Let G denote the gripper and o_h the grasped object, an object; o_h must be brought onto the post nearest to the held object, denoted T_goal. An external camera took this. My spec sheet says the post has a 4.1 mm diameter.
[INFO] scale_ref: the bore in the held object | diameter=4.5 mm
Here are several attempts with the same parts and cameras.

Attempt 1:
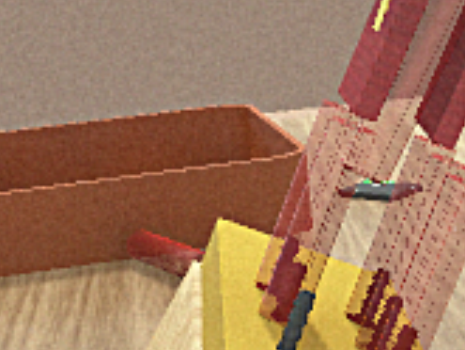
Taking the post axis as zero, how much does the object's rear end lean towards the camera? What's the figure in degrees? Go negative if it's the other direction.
-2

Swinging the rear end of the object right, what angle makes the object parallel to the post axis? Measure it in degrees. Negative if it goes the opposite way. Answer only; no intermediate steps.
-5

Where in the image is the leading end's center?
(362,174)

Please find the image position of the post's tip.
(308,292)

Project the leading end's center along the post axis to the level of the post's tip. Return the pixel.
(316,293)

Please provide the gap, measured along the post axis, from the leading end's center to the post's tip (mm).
25.9 mm

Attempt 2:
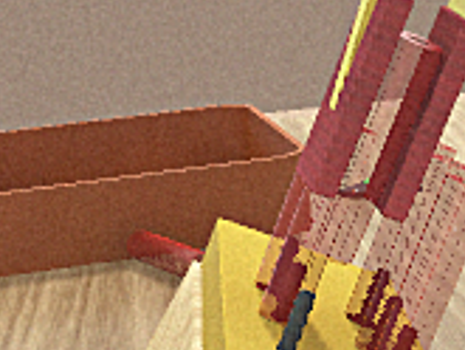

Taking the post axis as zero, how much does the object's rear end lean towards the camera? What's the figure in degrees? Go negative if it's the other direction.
6

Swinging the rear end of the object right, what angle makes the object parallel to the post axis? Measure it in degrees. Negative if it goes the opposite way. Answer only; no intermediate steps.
-2

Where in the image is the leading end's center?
(327,253)

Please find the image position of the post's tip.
(308,292)

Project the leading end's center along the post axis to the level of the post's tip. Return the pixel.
(310,298)

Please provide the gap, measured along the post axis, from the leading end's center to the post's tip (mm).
9.7 mm

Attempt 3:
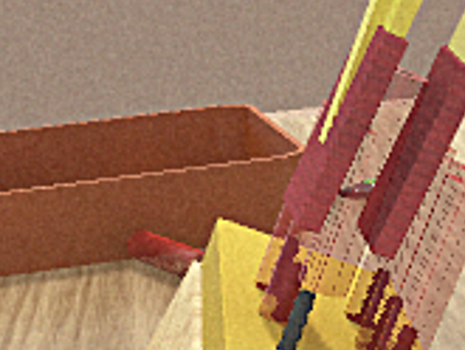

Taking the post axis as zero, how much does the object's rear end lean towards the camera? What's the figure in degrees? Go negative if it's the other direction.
3

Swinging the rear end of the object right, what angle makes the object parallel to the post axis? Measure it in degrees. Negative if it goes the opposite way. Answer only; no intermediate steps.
1

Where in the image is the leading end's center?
(322,287)

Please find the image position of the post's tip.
(308,292)

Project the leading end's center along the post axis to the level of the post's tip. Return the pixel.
(316,302)

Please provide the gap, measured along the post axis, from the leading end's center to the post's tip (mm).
3.1 mm

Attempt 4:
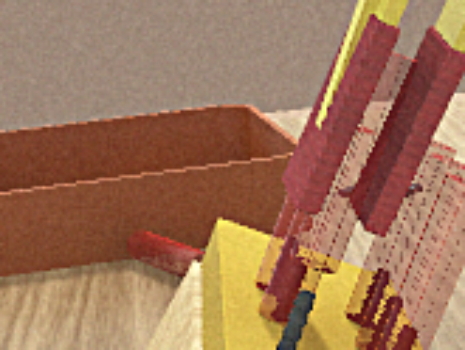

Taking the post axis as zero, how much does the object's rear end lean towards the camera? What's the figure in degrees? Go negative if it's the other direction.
-2

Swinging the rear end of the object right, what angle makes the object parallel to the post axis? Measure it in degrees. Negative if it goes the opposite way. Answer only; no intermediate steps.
0

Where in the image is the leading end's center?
(313,264)

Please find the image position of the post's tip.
(308,292)

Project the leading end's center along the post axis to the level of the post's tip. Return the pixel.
(304,286)

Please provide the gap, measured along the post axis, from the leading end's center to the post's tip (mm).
4.9 mm

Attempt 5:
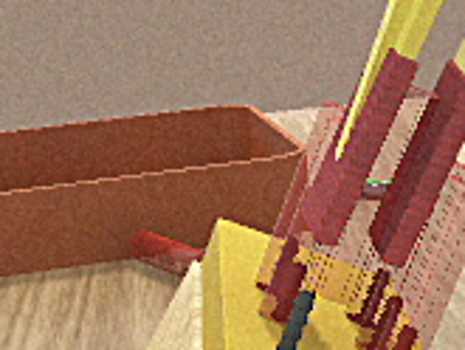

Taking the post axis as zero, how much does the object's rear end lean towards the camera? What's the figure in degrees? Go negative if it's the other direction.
2

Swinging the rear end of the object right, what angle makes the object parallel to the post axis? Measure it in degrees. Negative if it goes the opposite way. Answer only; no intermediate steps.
-1

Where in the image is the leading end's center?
(330,294)

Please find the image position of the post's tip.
(308,292)

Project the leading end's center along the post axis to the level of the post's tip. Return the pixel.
(330,296)

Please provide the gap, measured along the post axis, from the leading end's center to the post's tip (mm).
0.3 mm

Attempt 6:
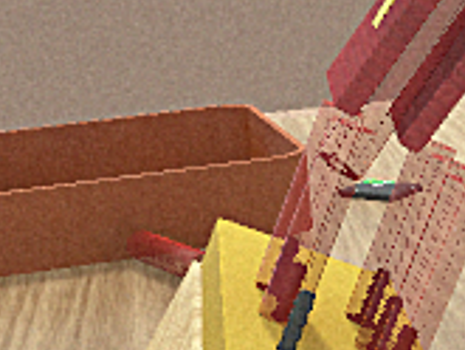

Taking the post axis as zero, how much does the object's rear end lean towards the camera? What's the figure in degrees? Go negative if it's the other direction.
6

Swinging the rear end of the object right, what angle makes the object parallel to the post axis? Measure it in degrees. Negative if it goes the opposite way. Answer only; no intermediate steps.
-12

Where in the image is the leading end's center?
(339,166)

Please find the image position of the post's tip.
(308,292)

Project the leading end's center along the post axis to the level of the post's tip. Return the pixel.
(292,287)

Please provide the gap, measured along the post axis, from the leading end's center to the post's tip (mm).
26.0 mm

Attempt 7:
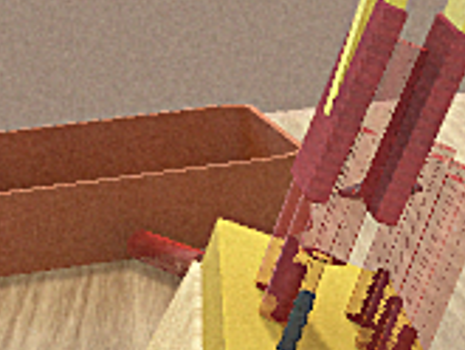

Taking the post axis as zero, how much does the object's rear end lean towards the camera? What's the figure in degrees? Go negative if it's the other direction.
0

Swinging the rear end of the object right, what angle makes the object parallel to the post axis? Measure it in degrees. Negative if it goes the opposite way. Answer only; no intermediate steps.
0

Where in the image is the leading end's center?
(322,256)

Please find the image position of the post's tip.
(308,292)

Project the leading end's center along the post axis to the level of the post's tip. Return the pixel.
(308,292)

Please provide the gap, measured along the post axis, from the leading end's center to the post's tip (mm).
7.9 mm

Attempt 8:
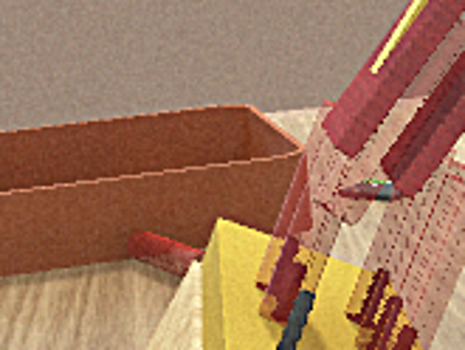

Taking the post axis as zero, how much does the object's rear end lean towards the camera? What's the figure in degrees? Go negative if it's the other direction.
-6

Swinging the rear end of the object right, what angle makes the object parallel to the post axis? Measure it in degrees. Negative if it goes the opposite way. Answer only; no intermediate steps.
-13

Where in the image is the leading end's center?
(333,212)

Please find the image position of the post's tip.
(308,292)

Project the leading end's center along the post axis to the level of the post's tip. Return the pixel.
(305,287)

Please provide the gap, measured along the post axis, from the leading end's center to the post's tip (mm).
16.3 mm
